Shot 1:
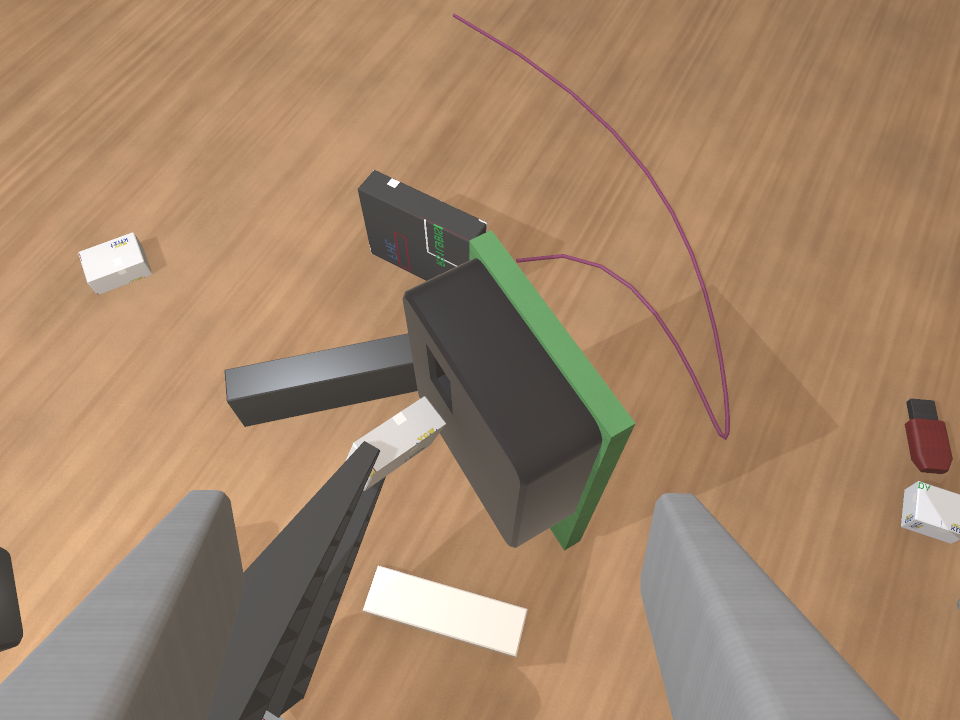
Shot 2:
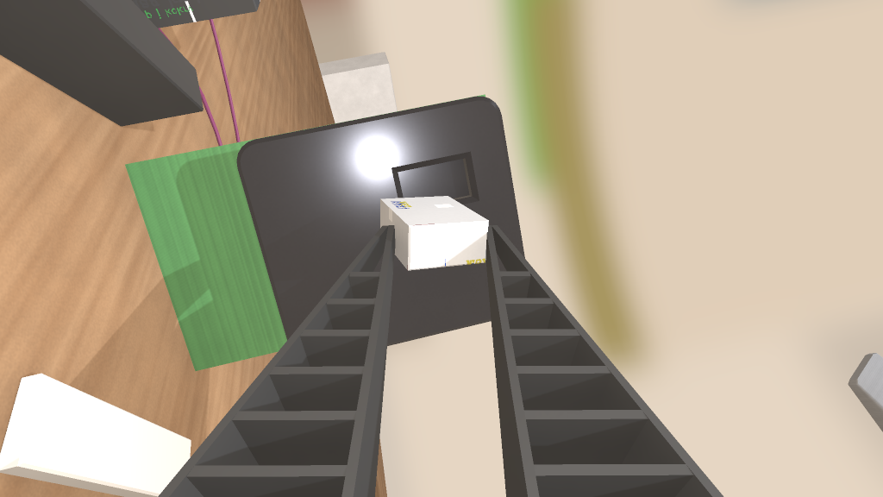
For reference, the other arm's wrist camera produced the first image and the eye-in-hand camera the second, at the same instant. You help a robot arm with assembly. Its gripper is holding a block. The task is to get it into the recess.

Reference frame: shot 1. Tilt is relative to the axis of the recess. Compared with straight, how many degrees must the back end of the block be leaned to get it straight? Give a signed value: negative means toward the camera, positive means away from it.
+15°
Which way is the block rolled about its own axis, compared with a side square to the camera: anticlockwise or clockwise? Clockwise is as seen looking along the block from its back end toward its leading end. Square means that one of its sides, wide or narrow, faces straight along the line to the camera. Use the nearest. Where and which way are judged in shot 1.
anticlockwise
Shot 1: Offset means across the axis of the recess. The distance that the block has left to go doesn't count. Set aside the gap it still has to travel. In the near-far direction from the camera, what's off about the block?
It's too far from the camera.
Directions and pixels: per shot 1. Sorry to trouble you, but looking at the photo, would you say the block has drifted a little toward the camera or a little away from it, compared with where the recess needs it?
away
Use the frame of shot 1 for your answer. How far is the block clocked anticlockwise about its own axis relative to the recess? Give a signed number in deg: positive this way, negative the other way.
-12
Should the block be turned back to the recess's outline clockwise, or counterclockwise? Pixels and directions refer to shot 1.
counterclockwise
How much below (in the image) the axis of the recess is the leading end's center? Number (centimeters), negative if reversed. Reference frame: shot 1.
1.10
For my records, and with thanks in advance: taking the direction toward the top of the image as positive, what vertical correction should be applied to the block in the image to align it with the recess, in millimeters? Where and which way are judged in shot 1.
+11.0 mm
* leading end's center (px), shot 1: x=428, y=420
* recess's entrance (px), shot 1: x=439, y=380
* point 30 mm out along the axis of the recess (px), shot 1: x=363, y=419
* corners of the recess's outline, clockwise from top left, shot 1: x=428, y=349, x=447, y=379, x=450, y=408, x=432, y=380
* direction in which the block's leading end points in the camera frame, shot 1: [0.73, -0.48, 0.48]
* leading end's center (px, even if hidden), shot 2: x=414, y=215
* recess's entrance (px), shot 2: x=436, y=184
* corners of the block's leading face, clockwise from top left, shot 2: x=381, y=199, x=446, y=197, x=444, y=230, x=381, y=234
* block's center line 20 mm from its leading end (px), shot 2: x=435, y=233
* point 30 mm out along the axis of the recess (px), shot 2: x=449, y=190
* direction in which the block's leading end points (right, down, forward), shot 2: [-0.35, -0.32, 0.88]
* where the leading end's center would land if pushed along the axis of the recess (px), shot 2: x=412, y=212
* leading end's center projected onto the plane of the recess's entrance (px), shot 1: x=451, y=408
